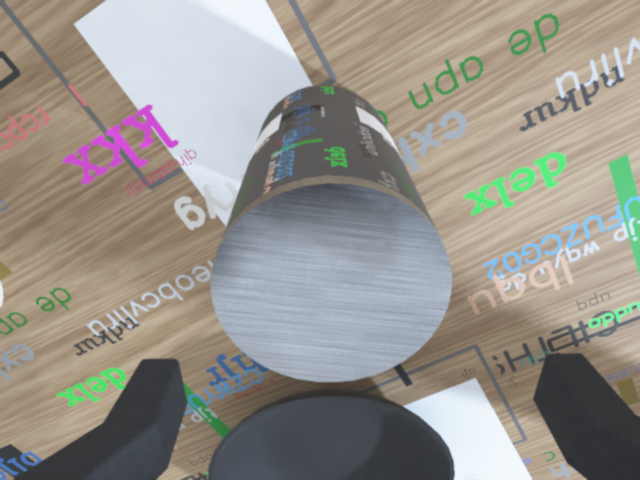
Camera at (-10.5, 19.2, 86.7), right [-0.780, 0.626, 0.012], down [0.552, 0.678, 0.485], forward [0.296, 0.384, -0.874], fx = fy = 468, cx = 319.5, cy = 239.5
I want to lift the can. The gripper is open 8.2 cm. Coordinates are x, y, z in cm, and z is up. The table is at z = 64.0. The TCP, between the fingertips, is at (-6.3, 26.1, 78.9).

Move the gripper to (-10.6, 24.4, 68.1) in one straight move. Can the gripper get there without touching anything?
No

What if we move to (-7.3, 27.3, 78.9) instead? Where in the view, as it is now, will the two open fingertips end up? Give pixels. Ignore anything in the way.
(253, 392) and (603, 387)

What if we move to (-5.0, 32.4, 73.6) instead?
(313, 387) and (523, 384)

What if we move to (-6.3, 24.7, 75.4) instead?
(176, 262) and (464, 258)

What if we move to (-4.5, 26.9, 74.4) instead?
(198, 319) and (444, 316)
